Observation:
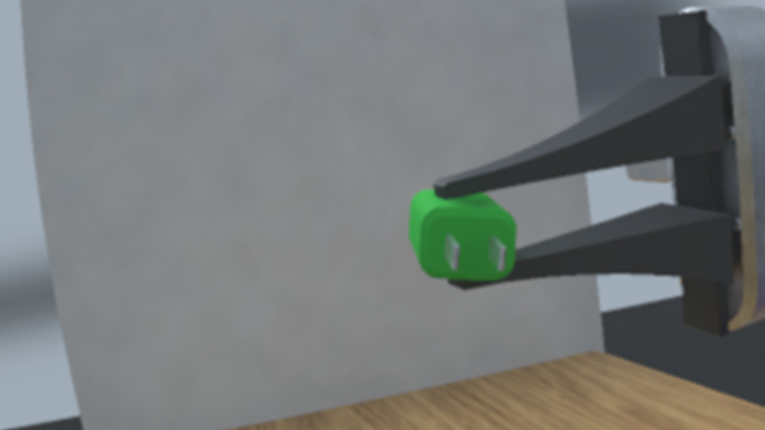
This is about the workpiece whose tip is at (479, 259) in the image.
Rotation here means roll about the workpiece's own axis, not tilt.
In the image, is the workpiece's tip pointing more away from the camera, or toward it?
Toward
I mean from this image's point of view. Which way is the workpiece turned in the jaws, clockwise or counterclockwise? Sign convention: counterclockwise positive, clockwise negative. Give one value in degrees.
-12
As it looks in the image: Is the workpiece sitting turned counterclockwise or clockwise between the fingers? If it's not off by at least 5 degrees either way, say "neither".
Clockwise
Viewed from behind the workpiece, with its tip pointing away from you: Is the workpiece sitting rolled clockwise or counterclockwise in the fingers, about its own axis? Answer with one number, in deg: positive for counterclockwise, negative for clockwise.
12
